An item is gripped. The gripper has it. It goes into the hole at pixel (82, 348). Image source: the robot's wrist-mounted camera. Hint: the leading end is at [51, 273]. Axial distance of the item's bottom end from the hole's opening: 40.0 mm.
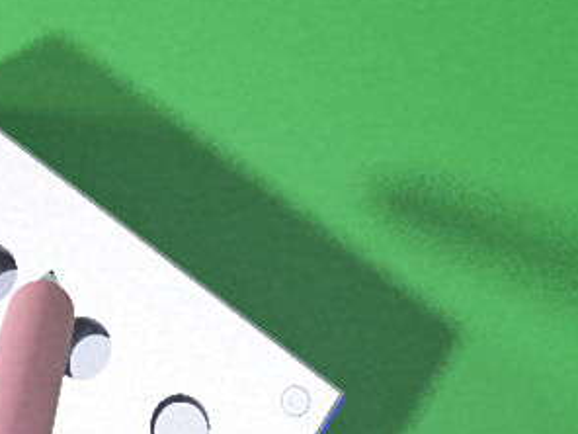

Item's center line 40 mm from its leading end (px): [13, 420]
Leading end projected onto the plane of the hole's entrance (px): [73, 303]
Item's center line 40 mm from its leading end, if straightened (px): [18, 228]

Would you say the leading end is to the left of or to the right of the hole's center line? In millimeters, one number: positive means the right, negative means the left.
-1.6

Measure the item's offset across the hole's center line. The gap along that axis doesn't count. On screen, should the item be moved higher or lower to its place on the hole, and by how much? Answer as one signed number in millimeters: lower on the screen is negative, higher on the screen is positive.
-6.3 mm

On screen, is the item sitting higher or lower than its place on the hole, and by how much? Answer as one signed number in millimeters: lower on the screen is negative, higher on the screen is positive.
+6.3 mm

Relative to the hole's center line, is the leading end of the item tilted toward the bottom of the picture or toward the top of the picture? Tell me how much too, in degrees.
Up, 27°

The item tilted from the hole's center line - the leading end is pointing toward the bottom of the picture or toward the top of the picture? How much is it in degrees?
Up, 27°
